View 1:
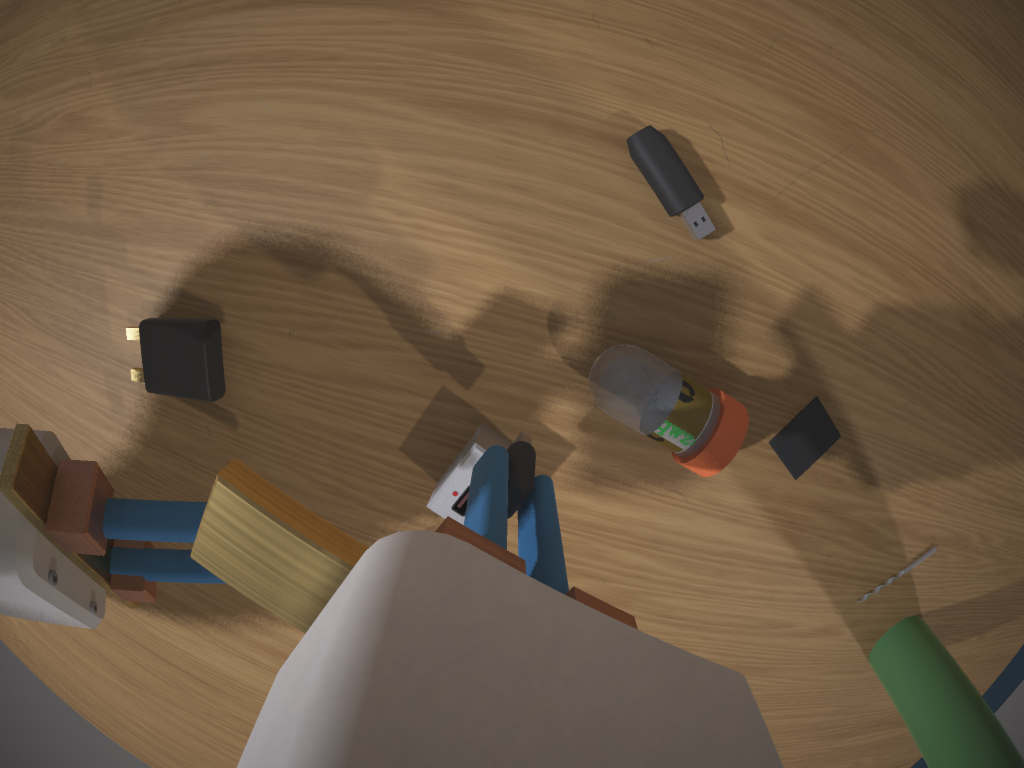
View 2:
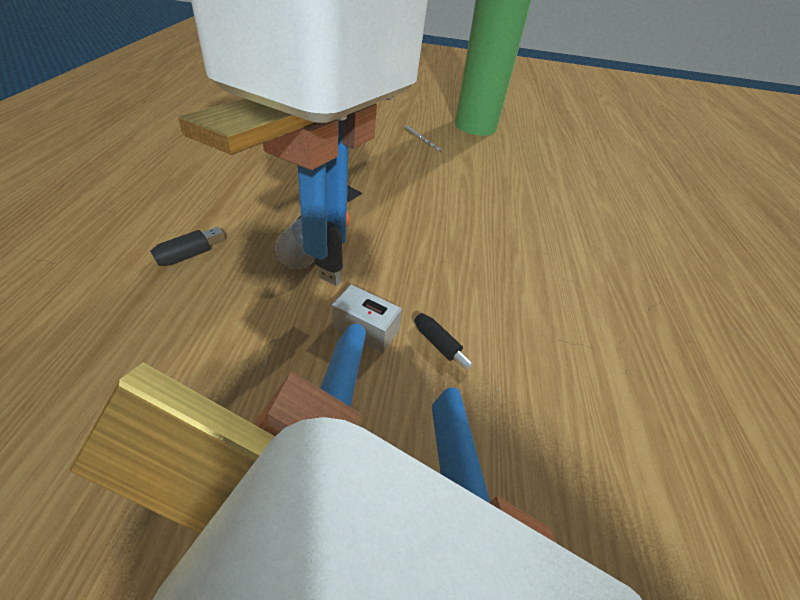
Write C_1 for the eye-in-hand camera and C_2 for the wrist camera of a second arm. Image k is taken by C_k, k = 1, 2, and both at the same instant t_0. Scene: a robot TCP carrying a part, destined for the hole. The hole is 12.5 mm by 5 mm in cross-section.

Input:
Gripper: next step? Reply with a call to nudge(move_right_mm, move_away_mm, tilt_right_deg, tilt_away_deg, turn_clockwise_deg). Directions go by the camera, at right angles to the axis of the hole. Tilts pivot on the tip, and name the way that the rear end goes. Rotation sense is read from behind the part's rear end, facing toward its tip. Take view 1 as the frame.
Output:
nudge(-12.9, 28.3, 0, 0, 0)
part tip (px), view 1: (516, 447)
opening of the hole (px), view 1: (466, 501)
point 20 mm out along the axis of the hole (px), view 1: (457, 529)
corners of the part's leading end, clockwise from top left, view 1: (522, 430), (532, 438), (512, 462), (501, 455)
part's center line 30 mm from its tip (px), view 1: (510, 487)
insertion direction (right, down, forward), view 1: [0.07, -0.28, 0.96]
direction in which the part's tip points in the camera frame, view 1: [0.07, -0.28, 0.96]
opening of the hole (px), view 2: (374, 306)
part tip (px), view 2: (330, 279)
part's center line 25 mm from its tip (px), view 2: (327, 246)
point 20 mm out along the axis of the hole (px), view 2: (376, 281)
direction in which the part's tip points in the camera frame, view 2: [-0.08, 0.66, 0.74]
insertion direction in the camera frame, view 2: [-0.08, 0.66, 0.74]
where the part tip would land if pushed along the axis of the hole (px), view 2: (330, 283)
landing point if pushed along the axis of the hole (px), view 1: (517, 443)
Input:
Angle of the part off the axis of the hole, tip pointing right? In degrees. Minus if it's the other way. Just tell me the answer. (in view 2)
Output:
0
